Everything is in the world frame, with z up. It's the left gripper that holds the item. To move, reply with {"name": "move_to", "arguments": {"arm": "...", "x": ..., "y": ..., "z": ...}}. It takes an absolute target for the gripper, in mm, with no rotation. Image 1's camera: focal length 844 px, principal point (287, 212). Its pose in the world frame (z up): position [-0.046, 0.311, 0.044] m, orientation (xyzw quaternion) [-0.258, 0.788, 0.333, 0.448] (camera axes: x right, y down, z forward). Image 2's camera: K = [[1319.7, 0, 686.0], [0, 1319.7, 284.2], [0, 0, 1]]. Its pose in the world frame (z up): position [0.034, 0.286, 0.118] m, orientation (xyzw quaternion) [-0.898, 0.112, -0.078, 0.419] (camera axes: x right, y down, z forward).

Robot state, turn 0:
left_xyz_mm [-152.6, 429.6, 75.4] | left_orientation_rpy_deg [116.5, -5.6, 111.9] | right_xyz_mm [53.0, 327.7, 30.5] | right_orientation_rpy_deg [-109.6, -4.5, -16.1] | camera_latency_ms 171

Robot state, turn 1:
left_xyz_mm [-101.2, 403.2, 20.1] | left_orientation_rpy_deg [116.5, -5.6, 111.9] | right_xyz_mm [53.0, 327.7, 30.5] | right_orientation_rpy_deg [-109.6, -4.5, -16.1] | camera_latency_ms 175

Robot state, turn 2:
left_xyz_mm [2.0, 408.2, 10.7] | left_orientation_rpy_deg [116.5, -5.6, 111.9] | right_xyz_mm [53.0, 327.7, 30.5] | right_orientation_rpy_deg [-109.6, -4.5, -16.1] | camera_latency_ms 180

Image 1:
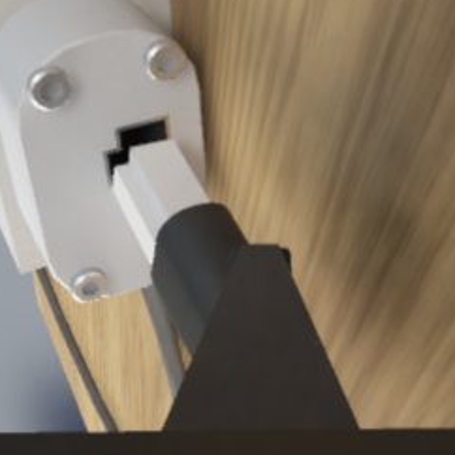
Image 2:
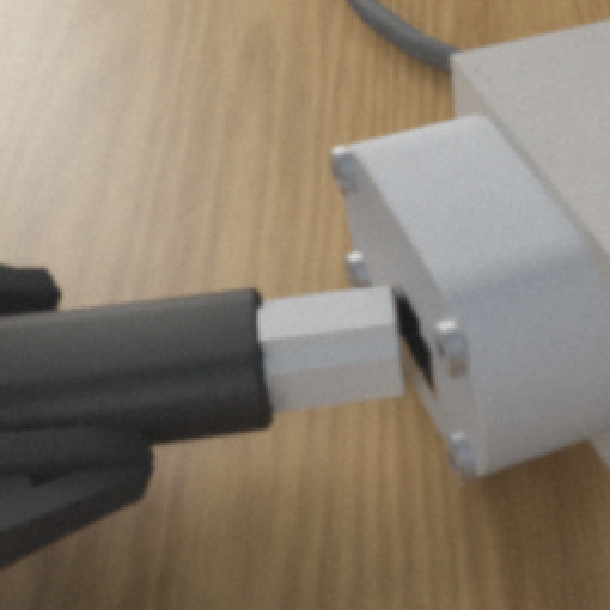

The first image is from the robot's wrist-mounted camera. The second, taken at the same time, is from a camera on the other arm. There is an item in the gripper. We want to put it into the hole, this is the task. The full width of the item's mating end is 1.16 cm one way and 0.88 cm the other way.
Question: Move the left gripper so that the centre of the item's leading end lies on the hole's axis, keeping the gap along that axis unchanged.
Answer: {"name": "move_to", "arguments": {"arm": "left", "x": 2.2, "y": 407.4, "z": 10.2}}

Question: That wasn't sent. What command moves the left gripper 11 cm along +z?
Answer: {"name": "move_to", "arguments": {"arm": "left", "x": 2.0, "y": 408.2, "z": 120.7}}

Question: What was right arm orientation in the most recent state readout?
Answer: [-109.6, -4.5, -16.1]
